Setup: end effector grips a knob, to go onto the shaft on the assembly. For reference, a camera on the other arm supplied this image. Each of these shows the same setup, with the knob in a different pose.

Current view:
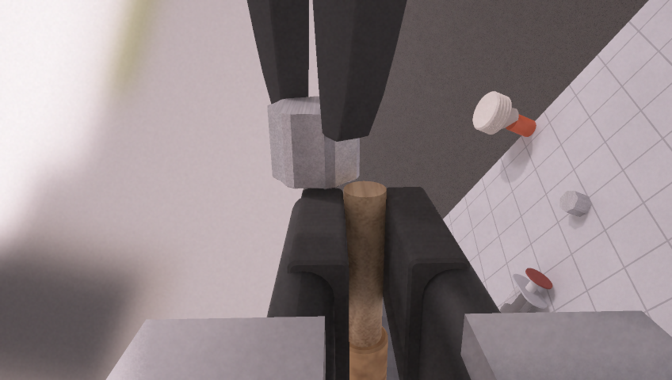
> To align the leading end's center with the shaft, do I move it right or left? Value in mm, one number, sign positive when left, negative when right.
-10.5

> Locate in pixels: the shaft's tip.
[364, 188]

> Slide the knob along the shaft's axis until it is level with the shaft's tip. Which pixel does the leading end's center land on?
[316, 174]

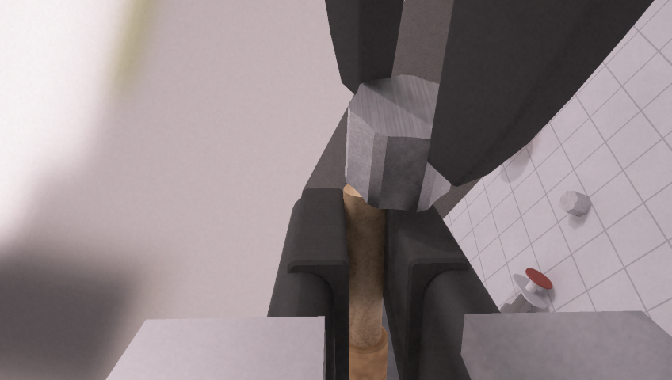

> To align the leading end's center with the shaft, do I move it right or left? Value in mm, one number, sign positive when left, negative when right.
6.3

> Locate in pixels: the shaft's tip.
[364, 188]

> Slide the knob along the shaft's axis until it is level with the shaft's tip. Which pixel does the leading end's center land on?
[396, 202]

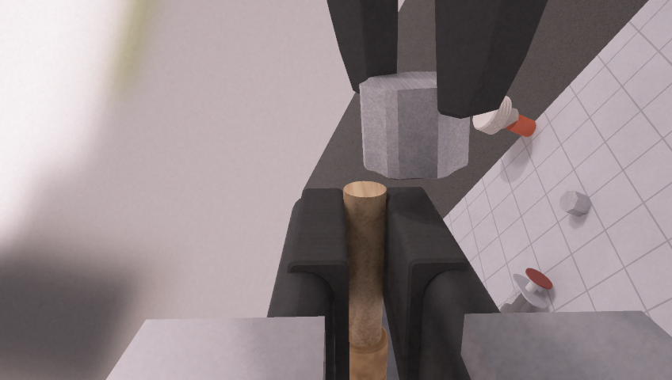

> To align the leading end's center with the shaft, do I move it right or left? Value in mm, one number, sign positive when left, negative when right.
9.7

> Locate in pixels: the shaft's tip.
[364, 188]

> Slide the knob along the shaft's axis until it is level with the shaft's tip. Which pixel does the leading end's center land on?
[412, 195]

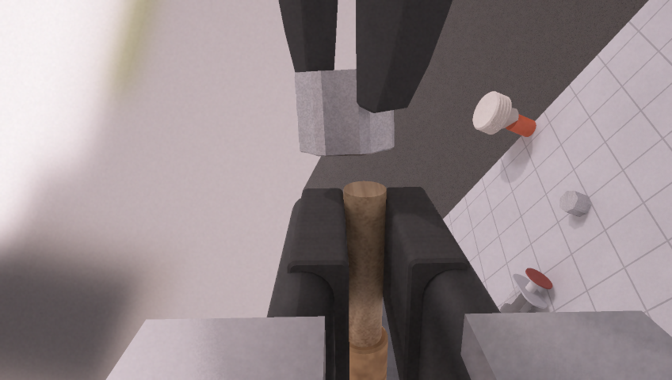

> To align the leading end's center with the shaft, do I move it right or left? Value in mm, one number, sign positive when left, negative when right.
-3.8

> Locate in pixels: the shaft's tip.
[364, 188]

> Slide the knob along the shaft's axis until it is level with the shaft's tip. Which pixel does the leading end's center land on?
[347, 182]

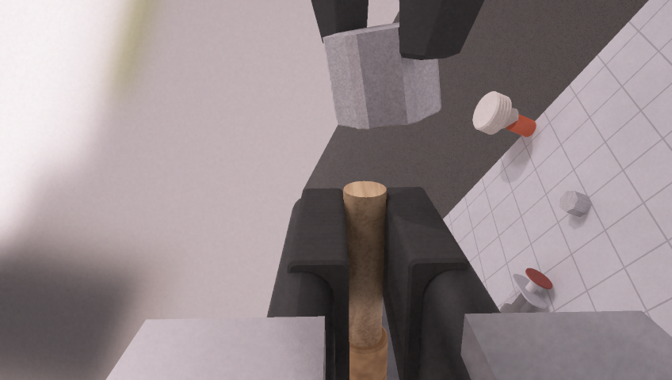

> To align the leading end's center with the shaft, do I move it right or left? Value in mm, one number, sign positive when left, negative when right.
4.2

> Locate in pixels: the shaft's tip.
[364, 188]

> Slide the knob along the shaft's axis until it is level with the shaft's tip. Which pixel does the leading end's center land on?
[385, 191]

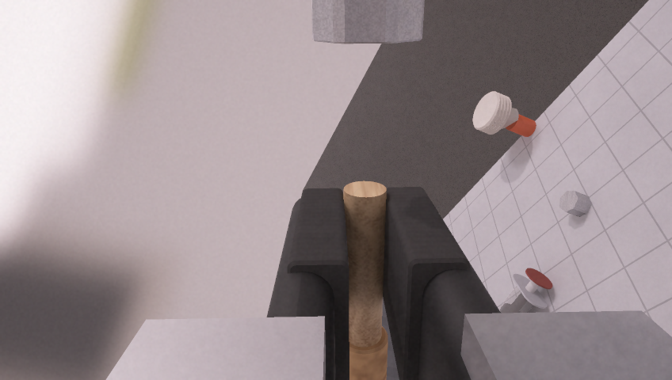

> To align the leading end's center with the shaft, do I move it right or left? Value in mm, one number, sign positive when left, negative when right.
0.0

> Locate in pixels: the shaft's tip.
[364, 188]

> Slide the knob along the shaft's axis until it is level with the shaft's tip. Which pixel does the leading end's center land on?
[364, 188]

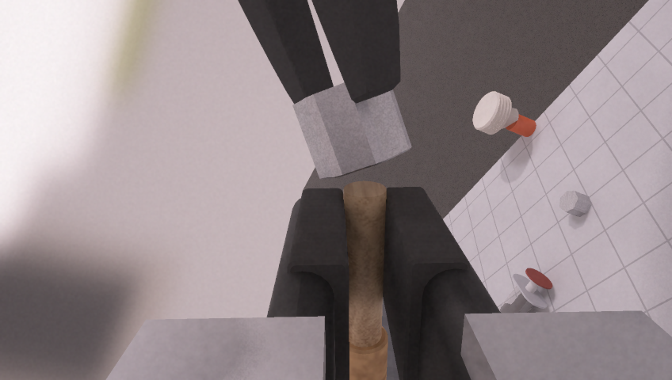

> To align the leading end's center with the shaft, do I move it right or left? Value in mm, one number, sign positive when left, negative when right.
0.1

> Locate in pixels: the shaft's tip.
[364, 188]

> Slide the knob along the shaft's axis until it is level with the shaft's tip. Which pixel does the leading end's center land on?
[365, 188]

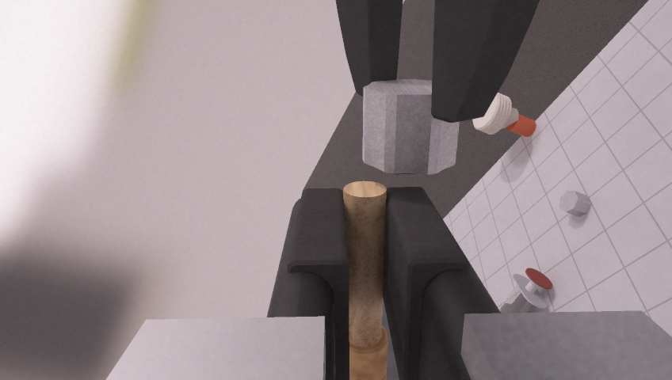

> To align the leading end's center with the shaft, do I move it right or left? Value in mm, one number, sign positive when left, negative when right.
8.9

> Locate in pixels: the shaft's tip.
[364, 188]

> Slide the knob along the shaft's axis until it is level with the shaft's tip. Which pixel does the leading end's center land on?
[407, 178]
